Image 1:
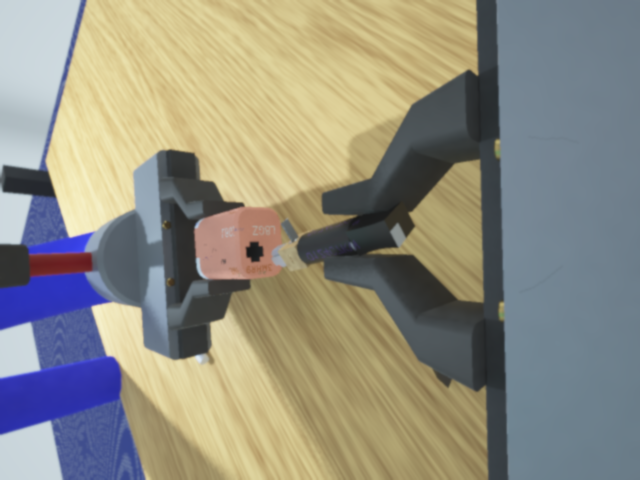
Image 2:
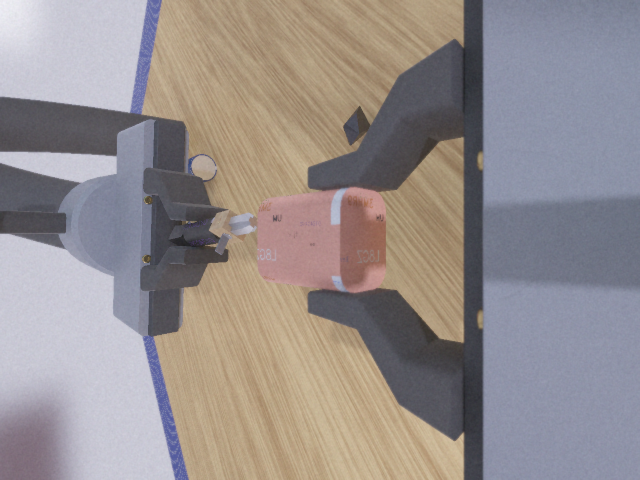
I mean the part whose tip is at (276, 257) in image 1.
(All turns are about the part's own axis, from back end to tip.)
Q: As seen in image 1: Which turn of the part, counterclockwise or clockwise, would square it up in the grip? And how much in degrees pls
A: Clockwise, 30.0°
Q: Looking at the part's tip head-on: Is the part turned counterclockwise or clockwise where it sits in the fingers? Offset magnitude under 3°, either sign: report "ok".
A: Clockwise
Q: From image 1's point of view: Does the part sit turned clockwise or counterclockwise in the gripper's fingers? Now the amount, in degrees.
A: Counterclockwise, 30.0°
